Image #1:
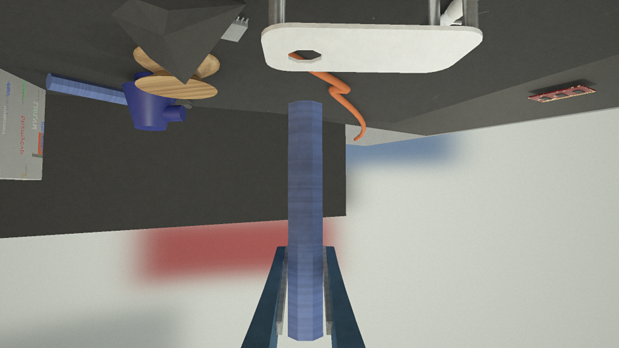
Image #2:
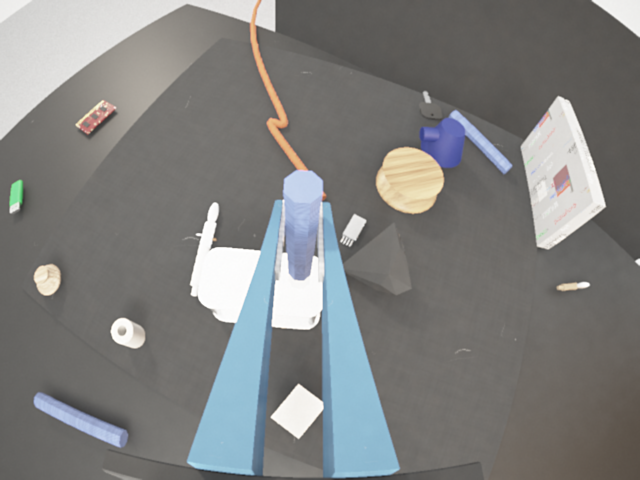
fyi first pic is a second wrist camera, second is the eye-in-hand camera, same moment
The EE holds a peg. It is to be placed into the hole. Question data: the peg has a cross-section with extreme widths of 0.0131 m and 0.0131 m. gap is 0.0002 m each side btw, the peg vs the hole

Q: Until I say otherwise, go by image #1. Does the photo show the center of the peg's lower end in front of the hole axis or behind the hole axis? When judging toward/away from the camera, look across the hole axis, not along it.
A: In front

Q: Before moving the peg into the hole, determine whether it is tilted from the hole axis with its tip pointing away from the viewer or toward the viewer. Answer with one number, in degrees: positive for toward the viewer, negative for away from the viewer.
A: -1

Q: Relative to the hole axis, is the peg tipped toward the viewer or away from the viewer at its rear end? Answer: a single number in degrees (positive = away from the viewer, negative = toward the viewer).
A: -1
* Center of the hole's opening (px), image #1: [304, 57]
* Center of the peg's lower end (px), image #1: [305, 105]
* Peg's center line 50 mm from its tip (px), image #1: [305, 232]
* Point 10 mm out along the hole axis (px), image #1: [304, 81]
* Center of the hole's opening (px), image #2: [299, 278]
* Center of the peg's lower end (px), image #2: [299, 269]
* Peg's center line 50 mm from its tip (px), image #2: [301, 232]
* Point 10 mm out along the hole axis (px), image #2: [299, 272]
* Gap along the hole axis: 20.2 mm
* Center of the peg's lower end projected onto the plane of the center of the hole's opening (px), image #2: [299, 280]
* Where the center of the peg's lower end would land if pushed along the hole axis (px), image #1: [305, 55]
